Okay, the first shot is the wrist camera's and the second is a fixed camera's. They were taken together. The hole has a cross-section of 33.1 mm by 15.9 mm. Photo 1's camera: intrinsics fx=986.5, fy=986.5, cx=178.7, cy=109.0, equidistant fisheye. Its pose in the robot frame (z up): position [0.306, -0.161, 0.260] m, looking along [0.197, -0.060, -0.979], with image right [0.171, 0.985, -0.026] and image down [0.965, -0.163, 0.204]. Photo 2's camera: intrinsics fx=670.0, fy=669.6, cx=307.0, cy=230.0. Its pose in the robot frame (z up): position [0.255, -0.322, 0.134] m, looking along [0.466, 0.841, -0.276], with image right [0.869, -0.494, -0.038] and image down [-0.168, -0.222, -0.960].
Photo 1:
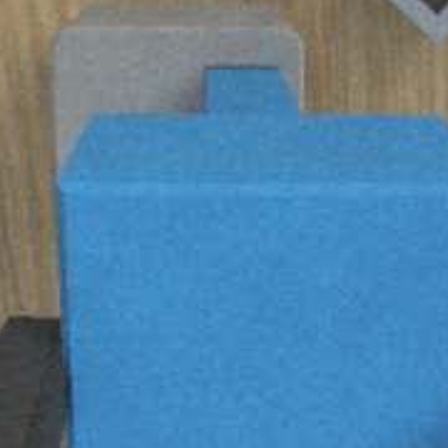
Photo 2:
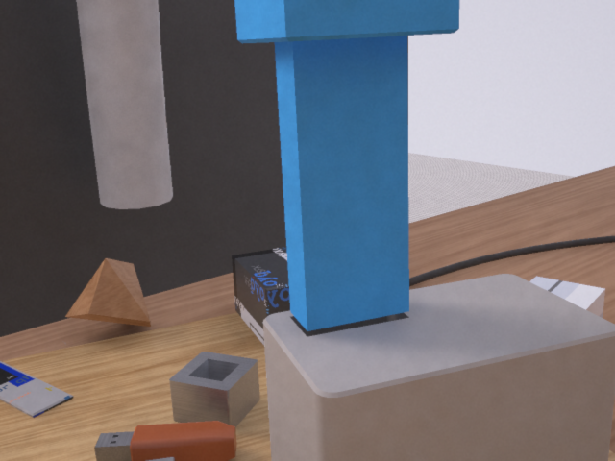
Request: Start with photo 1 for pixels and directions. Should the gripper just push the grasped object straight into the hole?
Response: Yes. It's lined up and straight, so guide it straight in.
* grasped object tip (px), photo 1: (241, 143)
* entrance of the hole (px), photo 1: (241, 141)
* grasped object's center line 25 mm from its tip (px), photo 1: (246, 173)
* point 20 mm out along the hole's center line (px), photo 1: (244, 164)
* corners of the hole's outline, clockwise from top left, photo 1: (205, 65), (279, 65), (275, 213), (204, 213)
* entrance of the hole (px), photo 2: (349, 317)
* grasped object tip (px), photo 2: (349, 311)
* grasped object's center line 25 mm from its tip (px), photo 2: (346, 233)
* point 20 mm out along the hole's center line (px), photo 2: (347, 255)
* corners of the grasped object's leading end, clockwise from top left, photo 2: (290, 312), (386, 294), (409, 311), (307, 331)
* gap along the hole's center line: 2 mm
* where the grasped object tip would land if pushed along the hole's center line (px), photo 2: (349, 316)
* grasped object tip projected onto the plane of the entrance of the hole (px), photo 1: (241, 141)
